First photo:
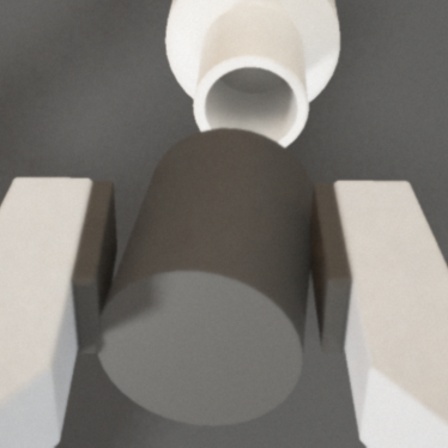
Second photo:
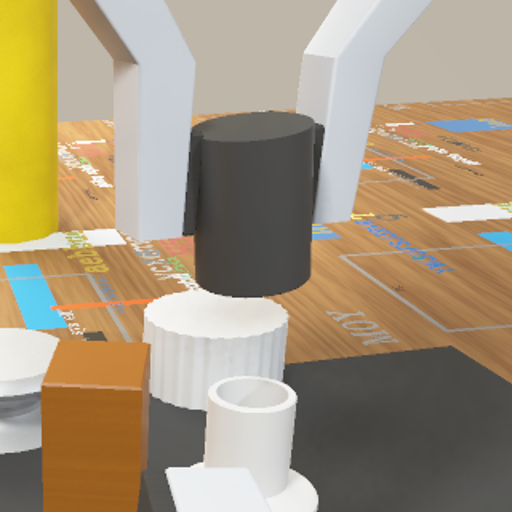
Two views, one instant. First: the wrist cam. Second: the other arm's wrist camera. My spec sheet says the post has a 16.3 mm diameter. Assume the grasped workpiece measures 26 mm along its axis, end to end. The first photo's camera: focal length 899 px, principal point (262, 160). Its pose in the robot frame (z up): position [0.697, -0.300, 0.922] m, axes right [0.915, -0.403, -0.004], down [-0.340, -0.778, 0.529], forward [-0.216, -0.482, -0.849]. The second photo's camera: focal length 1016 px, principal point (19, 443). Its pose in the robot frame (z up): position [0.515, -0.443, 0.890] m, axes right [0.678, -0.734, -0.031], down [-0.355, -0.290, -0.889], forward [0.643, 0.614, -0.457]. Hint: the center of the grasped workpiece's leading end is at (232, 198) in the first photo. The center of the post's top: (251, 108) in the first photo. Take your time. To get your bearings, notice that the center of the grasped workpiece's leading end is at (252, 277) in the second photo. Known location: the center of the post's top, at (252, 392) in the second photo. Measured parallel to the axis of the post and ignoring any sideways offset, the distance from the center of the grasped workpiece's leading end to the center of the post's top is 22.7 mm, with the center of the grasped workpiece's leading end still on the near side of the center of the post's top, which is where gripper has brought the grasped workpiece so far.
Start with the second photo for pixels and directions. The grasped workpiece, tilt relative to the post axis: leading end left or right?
right
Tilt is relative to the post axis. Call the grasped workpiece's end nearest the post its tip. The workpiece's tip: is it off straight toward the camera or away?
Away, by 3.2°.
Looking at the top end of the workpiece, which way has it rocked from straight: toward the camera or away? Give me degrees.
Toward the camera, 3.2°
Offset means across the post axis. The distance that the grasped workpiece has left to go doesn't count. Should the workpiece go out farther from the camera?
Yes
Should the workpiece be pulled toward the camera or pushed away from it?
pushed
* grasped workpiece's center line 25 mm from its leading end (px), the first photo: (200, 343)
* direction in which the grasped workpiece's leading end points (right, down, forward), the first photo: [0.10, -0.53, 0.84]
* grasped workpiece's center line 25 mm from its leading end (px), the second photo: (251, 133)
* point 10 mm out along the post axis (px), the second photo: (256, 343)
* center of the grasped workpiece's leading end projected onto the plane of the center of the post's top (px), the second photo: (243, 394)
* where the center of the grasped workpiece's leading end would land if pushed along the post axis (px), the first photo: (237, 107)
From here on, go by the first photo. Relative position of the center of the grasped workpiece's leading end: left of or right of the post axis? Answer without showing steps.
left
